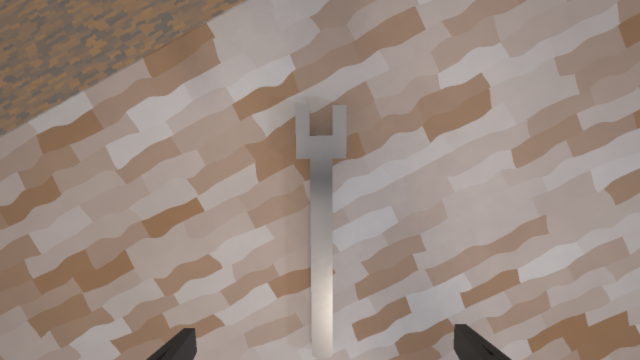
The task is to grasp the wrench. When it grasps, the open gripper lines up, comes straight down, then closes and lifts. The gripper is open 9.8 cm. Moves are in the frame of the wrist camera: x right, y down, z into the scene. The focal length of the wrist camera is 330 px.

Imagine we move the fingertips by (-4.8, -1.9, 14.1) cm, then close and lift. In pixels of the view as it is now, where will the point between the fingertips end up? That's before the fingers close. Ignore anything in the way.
(263, 230)

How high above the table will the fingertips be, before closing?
0.6 cm

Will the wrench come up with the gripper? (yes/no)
no

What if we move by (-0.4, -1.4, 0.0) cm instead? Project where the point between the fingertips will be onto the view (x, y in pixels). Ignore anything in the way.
(315, 301)

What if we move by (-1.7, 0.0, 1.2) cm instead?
(284, 324)

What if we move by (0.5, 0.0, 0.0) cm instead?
(339, 338)

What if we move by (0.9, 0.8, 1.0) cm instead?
(346, 345)

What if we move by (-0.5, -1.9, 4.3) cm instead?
(314, 260)
